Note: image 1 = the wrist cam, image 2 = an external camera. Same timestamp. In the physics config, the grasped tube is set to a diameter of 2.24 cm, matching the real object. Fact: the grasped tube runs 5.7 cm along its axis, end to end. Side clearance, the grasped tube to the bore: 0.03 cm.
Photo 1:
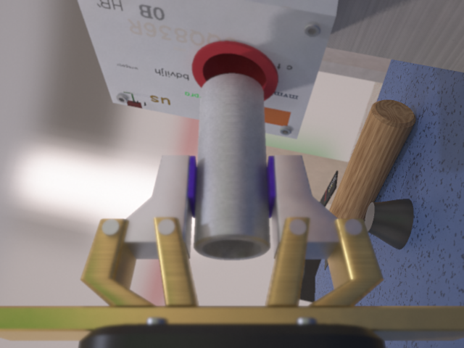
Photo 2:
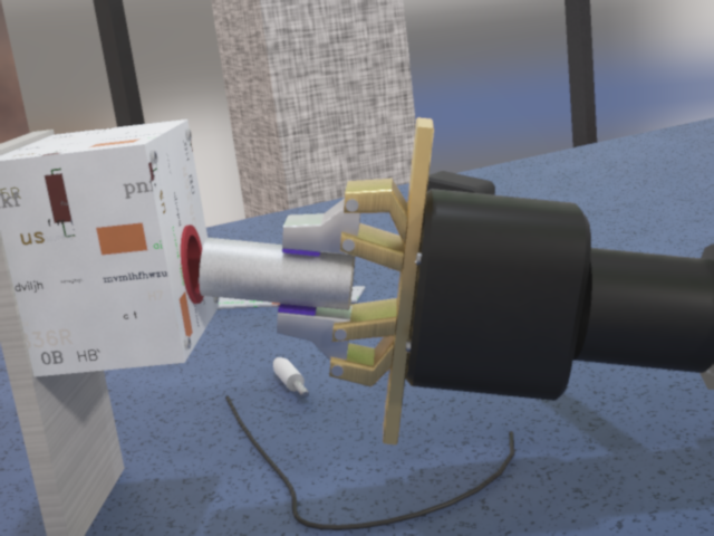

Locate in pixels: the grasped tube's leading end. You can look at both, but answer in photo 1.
(232, 95)
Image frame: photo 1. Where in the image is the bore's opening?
(234, 77)
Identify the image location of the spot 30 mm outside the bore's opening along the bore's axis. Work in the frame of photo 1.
(214, 148)
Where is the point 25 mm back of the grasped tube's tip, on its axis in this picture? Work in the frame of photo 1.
(232, 155)
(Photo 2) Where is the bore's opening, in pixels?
(195, 264)
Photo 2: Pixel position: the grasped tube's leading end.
(205, 266)
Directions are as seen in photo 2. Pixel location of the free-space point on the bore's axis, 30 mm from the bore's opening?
(271, 256)
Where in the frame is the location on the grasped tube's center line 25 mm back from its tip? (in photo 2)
(270, 273)
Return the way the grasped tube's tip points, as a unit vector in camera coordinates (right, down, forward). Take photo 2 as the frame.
[-1.00, -0.10, 0.02]
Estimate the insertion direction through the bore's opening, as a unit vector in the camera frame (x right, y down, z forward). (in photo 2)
[-0.99, 0.10, 0.08]
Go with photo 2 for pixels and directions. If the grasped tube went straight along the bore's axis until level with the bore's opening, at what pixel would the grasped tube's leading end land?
(193, 267)
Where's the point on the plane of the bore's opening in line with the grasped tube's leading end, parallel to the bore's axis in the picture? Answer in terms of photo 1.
(234, 84)
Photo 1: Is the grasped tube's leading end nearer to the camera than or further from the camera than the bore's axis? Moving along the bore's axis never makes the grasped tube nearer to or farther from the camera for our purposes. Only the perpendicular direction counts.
Further
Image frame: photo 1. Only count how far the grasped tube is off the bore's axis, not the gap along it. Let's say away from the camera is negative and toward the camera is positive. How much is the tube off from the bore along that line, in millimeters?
-4 mm
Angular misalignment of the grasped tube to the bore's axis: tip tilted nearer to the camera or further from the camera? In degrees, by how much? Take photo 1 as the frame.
2.2° further
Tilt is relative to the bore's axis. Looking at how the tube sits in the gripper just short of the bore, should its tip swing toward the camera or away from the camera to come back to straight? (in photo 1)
Its tip should swing 2.2° toward the camera.
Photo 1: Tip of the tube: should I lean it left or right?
Right.
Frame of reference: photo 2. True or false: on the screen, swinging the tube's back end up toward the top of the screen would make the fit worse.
False
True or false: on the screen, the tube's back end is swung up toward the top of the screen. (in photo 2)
False
